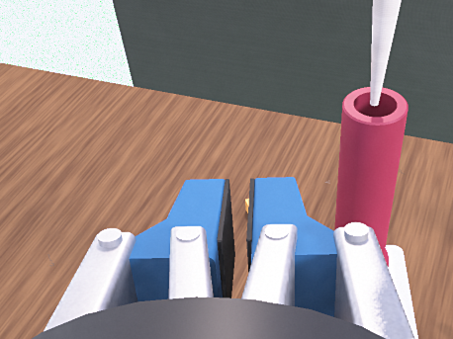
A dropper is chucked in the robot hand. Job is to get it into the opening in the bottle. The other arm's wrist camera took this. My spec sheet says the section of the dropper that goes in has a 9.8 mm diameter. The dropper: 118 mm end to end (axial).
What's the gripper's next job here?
It's lined up and straight, so guide it straight in.

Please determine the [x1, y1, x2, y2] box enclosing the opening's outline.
[353, 91, 397, 117]

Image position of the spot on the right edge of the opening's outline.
[397, 105]

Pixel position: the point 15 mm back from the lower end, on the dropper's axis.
[381, 46]

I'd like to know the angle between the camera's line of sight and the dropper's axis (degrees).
56

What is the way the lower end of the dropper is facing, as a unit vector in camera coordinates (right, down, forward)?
[0.03, 0.67, 0.74]

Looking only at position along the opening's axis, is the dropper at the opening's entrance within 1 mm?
yes

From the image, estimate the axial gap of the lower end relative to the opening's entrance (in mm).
0

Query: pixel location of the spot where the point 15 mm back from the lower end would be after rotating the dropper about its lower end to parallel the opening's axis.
[380, 46]

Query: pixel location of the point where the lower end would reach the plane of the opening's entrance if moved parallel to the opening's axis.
[374, 104]
